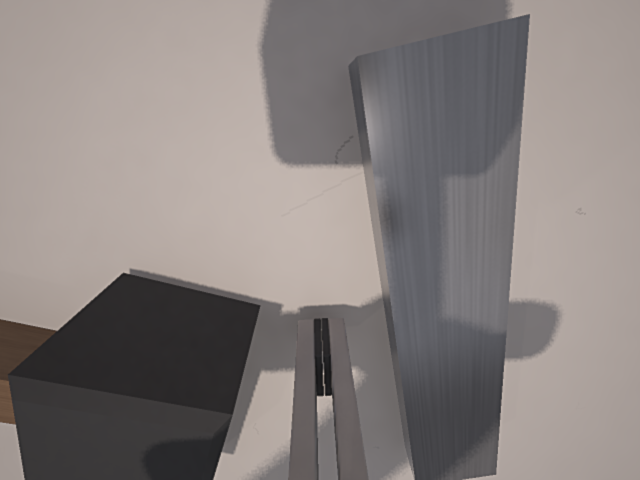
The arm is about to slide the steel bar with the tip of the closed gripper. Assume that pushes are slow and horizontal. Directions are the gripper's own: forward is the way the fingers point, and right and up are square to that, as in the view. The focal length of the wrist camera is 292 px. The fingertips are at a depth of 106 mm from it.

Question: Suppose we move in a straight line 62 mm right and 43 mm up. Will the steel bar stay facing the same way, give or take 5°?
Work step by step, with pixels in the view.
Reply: The push goes from (321, 337) to (519, 219).
In the view, it goes mostly right.
The center of mass is at (440, 322).
The push's line passes above the center of mass.
Pushing right, above the center of mass, turns it clockwise.
Answer: No
